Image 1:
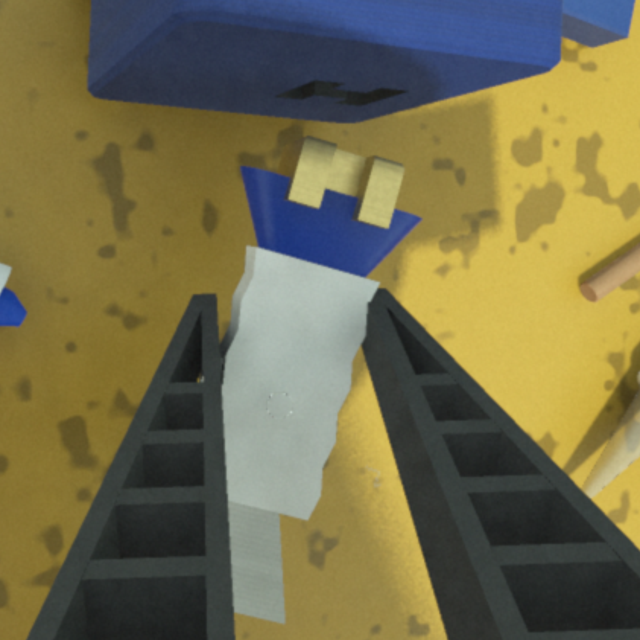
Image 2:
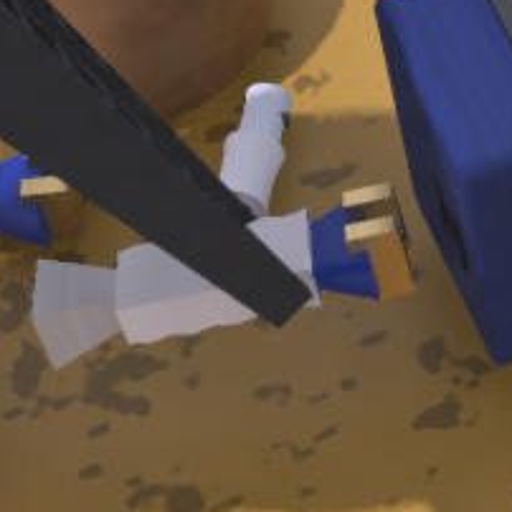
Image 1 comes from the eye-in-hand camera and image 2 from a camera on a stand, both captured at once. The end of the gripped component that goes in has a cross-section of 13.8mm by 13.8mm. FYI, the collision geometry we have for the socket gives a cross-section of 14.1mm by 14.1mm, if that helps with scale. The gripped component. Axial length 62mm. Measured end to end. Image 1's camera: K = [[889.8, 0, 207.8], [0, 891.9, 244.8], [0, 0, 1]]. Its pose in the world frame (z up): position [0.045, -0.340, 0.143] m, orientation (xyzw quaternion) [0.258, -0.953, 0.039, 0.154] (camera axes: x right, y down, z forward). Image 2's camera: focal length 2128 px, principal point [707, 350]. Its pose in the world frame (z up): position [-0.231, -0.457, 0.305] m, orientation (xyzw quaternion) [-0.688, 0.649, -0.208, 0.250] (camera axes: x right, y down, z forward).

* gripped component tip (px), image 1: [342, 153]
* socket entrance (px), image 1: [339, 94]
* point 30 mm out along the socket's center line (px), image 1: [329, 310]
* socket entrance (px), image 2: [451, 227]
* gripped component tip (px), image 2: [404, 236]
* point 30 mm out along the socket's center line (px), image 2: [284, 283]
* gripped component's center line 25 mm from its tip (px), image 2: [260, 268]
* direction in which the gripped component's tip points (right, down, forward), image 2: [0.98, -0.22, 0.03]
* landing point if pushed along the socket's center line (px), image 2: [450, 220]
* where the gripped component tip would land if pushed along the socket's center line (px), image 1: [345, 92]

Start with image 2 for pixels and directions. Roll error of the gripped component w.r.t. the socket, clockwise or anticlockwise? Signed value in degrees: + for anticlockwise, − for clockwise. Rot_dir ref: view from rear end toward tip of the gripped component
11.3

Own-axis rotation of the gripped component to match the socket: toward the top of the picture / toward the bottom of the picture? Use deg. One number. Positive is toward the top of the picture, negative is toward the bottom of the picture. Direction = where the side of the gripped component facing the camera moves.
-11.3

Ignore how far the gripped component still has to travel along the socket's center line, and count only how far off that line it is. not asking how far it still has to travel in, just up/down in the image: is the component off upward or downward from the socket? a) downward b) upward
b

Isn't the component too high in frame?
Yes

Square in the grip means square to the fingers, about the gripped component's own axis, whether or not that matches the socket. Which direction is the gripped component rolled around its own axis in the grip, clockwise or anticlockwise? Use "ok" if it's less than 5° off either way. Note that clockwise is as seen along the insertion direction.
clockwise

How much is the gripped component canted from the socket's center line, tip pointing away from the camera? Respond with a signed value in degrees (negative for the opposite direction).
-11.3

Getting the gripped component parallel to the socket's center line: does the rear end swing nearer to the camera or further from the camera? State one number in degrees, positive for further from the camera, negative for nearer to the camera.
-11.3

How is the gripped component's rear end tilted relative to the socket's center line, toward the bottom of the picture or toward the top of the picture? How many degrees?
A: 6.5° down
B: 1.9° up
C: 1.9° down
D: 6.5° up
D

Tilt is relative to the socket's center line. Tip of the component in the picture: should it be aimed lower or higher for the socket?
higher

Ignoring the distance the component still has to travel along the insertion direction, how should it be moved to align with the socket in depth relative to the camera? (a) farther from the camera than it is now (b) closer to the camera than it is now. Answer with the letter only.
a

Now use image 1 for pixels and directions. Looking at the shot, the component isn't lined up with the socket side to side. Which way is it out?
Right

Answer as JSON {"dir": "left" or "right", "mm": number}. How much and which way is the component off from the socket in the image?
{"dir": "right", "mm": 0.8}
